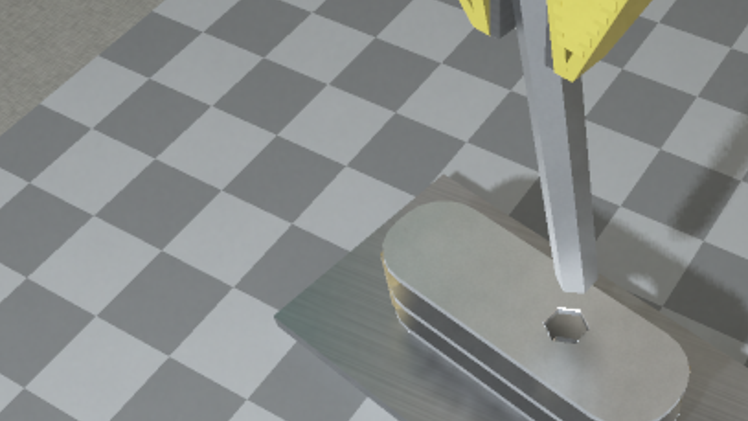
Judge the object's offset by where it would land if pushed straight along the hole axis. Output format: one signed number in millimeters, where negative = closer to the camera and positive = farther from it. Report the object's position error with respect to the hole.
3.5
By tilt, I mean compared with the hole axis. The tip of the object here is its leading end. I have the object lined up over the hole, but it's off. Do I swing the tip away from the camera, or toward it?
Toward the camera.
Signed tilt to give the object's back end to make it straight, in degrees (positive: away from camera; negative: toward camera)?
+4°
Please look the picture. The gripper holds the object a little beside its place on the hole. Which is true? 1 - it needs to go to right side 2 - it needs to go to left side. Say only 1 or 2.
2
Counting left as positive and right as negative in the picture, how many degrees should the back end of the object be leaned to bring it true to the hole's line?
-6°
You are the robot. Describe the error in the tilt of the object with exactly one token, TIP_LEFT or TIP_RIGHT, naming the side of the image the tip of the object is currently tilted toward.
TIP_RIGHT
